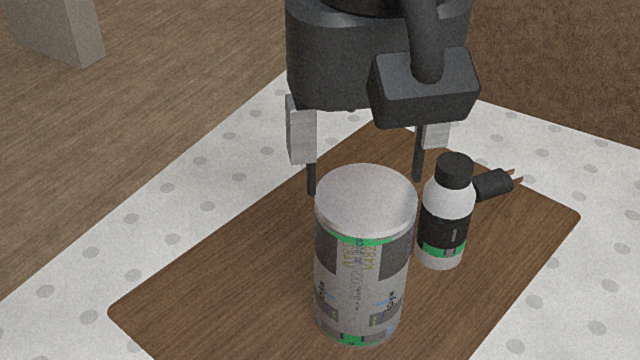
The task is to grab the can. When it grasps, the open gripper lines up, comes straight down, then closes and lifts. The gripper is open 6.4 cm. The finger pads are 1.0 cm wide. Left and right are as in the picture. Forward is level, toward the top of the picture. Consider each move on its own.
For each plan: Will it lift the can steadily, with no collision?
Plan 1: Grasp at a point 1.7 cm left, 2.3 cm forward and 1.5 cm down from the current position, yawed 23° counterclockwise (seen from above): No.
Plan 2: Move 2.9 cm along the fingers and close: No.
